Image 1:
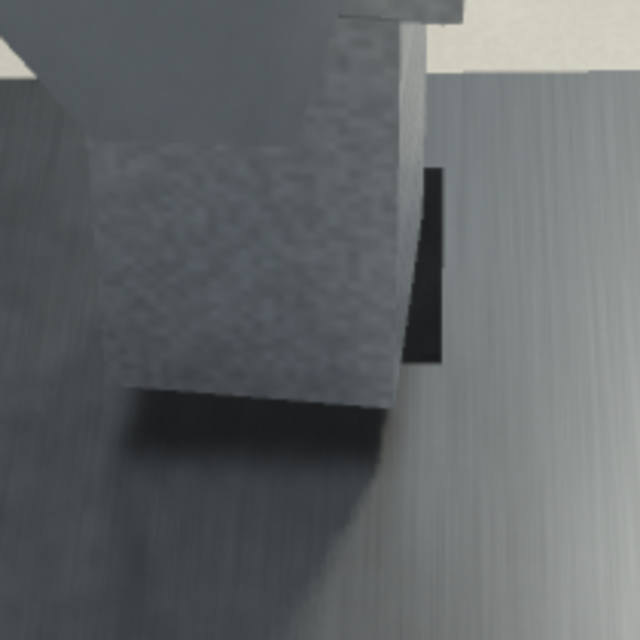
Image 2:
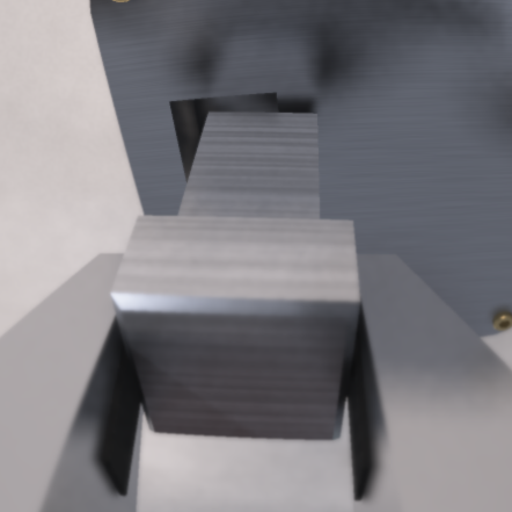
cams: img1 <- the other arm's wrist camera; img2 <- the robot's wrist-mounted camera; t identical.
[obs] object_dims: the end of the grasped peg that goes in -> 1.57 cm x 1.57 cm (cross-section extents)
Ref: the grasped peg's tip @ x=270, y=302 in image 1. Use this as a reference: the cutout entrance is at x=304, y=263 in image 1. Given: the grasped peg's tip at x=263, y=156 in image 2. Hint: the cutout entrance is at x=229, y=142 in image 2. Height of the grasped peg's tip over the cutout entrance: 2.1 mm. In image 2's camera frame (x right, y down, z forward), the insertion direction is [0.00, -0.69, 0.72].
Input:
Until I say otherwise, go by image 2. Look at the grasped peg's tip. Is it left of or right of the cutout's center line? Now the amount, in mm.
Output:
right, 5 mm
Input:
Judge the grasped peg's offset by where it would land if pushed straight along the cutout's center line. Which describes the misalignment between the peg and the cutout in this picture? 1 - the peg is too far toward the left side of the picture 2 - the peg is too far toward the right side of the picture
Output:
2
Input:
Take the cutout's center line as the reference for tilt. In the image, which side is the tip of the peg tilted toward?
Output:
Right
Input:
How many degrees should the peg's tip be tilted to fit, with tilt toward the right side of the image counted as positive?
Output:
-1.6°
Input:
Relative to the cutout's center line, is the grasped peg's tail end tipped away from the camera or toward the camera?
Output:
toward
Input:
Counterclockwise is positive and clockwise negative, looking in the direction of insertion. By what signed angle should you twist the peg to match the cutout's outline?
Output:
+5.0°
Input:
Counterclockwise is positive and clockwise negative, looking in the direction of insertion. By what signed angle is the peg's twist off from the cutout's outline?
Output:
-5.0°
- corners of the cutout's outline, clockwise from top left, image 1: x=178, y=170, x=443, y=167, x=442, y=363, x=156, y=366
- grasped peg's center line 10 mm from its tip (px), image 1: x=267, y=170
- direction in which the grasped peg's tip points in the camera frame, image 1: [-0.02, 0.78, 0.62]
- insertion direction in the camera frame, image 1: [0.02, 0.77, 0.64]
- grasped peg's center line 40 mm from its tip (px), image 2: x=240, y=363
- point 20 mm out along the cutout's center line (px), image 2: x=216, y=225
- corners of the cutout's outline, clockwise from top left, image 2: x=169, y=101, x=276, y=92, x=285, y=181, x=187, y=187
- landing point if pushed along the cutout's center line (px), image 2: x=264, y=148
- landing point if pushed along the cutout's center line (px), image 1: x=272, y=329
